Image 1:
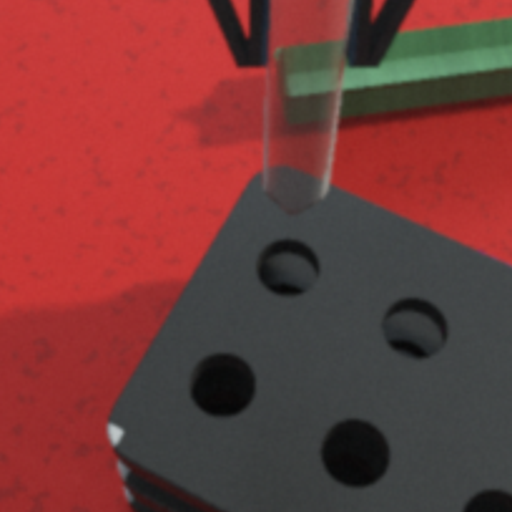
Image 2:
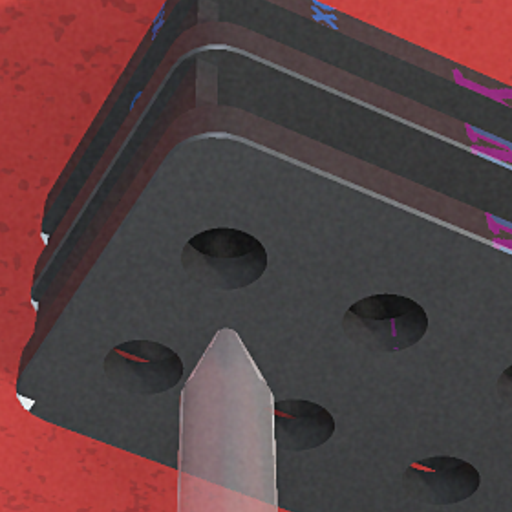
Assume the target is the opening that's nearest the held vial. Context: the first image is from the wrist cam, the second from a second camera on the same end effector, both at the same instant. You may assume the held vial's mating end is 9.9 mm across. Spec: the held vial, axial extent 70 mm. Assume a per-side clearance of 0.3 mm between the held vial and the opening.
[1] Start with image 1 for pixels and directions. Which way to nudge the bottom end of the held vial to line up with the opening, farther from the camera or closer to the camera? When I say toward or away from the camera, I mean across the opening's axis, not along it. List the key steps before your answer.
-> Image 1: tip at (293,209), opening at (288,267)
Image 2: tip at (226,335), opening at (224,259)
Let g be the gap along the axis, d the offset away from image 1's camera, and s the offset to the right in image 1
s ≈ 0.0 mm
In image 1 it looks 8.9 mm out along the axis: 0.44 g + 0.9 d = 8.9
In image 2 it looks 8.4 mm out along the axis: 0.7 g - 0.71 d + 0.07 s = 8.4
Solving: g = 14.7 mm, d = 2.7 mm
Final answer: closer

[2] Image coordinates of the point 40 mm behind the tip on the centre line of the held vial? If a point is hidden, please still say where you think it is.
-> (306,54)

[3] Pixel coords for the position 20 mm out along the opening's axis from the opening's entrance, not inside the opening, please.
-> (293,208)

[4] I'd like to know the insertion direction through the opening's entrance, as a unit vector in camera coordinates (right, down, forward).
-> [0.00, 0.53, 0.85]

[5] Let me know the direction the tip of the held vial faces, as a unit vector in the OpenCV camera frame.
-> [0.00, 0.53, 0.85]

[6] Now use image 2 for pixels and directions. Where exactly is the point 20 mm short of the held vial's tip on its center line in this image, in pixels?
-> (226,488)

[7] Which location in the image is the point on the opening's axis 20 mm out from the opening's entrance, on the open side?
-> (224,389)

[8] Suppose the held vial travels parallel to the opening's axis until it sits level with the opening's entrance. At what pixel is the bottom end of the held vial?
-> (226,243)

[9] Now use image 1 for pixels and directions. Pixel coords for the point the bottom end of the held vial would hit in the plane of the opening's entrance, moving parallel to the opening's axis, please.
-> (289,252)

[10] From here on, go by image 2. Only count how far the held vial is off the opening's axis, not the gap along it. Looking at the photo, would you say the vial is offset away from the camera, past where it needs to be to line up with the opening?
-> No

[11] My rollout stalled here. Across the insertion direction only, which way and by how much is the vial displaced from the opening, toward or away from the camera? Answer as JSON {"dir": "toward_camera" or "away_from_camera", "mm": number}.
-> {"dir": "toward_camera", "mm": 2.7}
